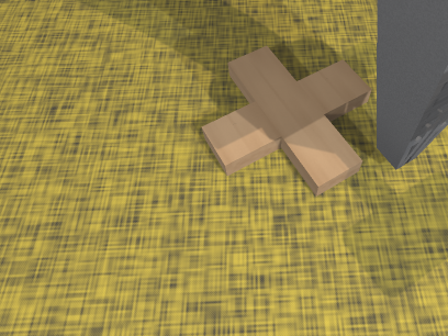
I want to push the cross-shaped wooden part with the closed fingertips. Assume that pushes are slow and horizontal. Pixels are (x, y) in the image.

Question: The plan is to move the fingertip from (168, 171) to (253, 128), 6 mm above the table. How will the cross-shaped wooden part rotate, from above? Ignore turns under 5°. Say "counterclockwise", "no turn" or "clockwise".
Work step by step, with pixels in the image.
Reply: In the image, it goes mostly right.
The center of mass is at (289, 113).
The push's line passes through the center of mass.
Pushing right, through the center of mass, slides it with almost no turn.
Answer: no turn
